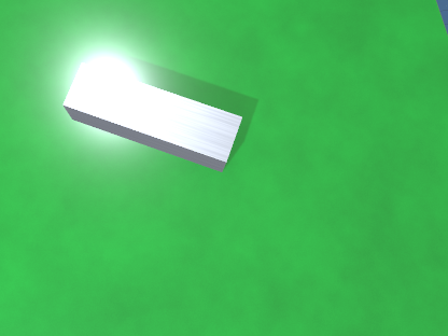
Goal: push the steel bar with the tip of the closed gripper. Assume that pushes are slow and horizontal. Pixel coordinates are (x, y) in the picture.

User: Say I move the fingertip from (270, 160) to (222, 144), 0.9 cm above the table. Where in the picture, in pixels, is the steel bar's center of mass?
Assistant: (153, 118)

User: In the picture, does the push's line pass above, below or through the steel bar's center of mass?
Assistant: Through it

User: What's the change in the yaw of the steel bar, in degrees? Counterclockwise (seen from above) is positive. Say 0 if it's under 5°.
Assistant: 0
